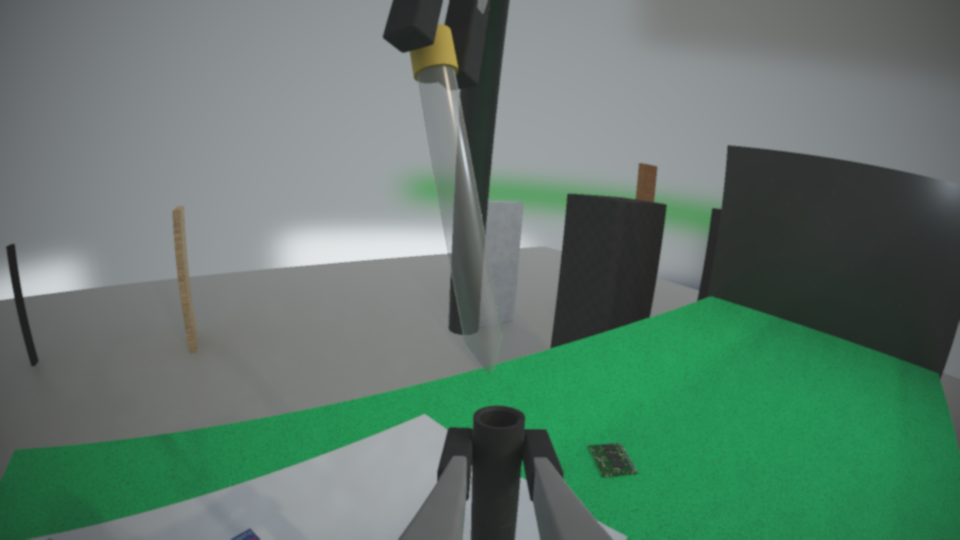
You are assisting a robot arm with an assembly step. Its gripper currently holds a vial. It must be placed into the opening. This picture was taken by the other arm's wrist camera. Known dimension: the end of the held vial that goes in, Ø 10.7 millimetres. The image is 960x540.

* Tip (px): (489, 370)
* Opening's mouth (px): (499, 416)
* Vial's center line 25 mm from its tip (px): (473, 282)
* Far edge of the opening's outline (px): (499, 408)
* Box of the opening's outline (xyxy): [479, 408, 518, 425]
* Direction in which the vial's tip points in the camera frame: [0.18, 0.98, 0.07]
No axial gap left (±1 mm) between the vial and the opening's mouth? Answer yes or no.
No
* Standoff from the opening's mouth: 26 mm
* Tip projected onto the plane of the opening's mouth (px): (486, 450)
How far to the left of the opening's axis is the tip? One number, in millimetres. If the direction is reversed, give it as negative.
4
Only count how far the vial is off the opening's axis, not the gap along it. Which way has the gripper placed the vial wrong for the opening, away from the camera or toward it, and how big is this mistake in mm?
Toward the camera, 23 mm.
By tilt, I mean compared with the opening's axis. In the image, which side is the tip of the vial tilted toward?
Right
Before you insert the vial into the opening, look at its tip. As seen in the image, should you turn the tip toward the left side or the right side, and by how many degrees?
The left side, 12 degrees
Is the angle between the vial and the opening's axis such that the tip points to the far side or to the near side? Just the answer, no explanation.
Near side
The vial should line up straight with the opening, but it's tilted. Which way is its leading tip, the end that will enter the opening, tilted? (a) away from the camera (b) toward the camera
b
